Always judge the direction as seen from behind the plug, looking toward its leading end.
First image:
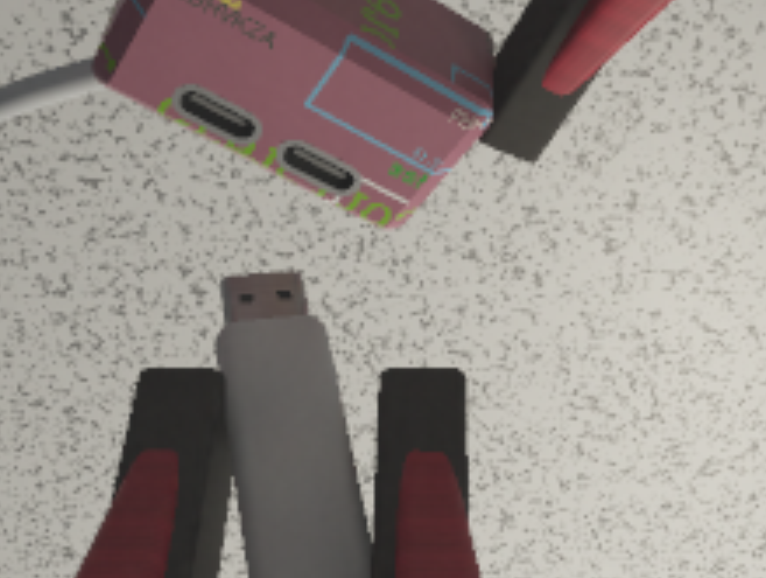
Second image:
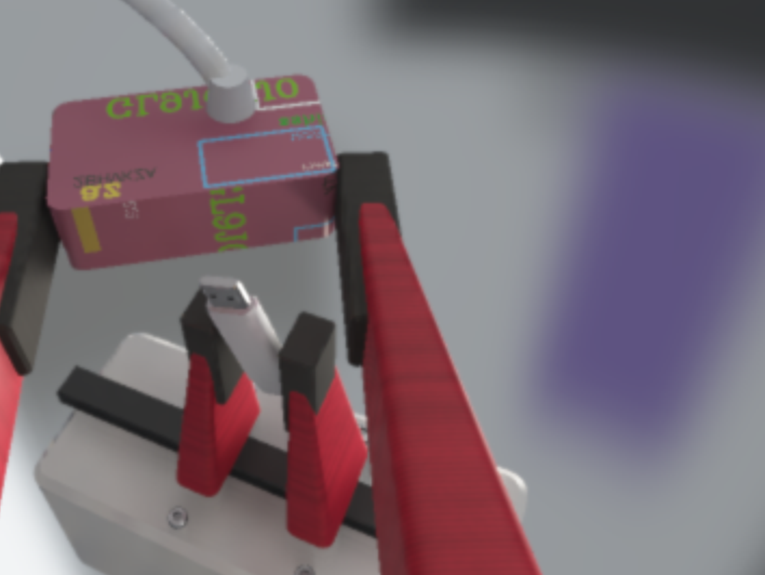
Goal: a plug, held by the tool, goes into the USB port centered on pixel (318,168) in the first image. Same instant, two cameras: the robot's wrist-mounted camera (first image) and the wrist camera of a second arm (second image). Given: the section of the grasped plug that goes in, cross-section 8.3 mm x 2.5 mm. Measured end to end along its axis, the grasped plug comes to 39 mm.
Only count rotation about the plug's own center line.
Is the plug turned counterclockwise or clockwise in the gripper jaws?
Clockwise
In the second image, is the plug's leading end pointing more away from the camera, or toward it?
Toward
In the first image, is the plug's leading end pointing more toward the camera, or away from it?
Away
